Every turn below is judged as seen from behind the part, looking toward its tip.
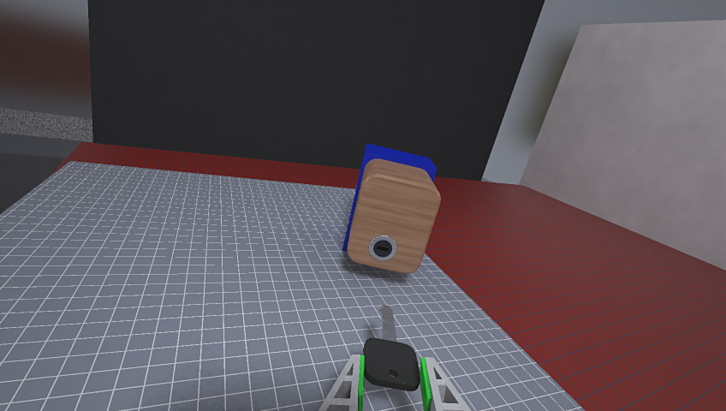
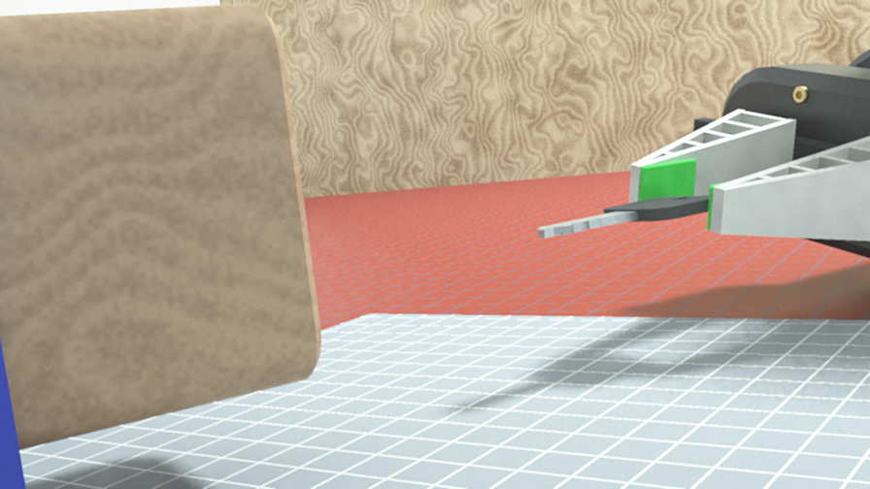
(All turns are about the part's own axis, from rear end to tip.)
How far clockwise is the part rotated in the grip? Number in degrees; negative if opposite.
13
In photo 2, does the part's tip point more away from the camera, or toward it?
toward
